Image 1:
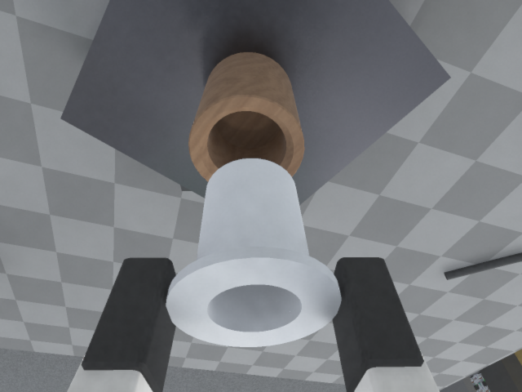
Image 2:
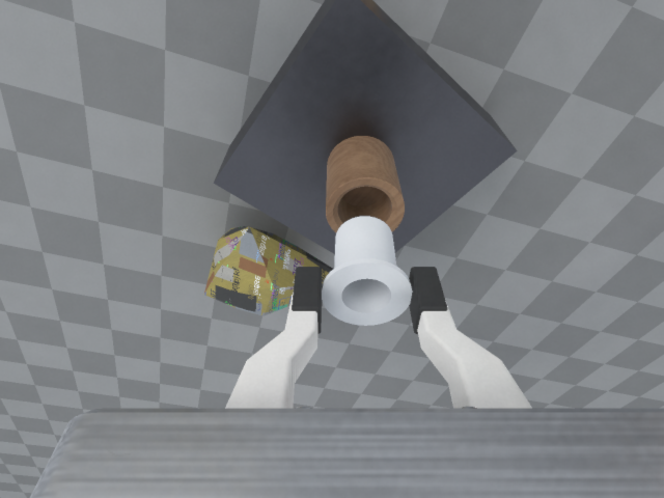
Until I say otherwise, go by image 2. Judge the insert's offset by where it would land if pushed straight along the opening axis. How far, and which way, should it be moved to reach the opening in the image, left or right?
1.5 mm right

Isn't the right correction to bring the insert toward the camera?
No

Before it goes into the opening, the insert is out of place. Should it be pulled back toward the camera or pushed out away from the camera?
Pushed out

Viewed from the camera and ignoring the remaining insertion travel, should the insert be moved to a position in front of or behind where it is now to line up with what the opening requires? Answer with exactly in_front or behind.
behind

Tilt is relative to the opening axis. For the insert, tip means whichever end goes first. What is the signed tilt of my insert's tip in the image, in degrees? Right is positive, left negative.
2°
